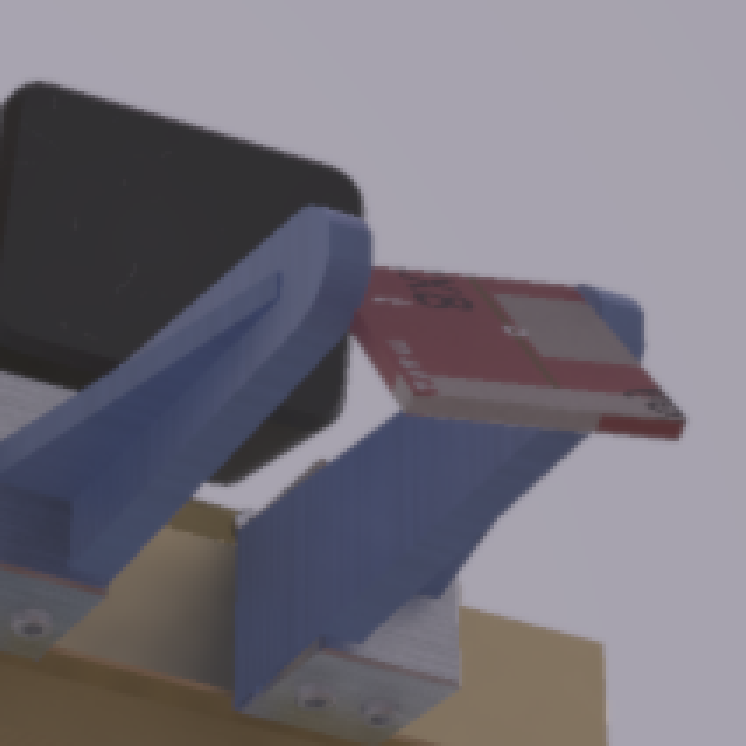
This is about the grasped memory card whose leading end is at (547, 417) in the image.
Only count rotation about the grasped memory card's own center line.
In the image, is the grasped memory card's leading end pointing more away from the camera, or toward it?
Toward
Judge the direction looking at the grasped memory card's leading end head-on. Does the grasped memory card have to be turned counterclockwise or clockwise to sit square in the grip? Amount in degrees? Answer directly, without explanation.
11° clockwise
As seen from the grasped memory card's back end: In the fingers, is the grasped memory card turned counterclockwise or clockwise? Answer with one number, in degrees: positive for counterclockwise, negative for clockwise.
-11
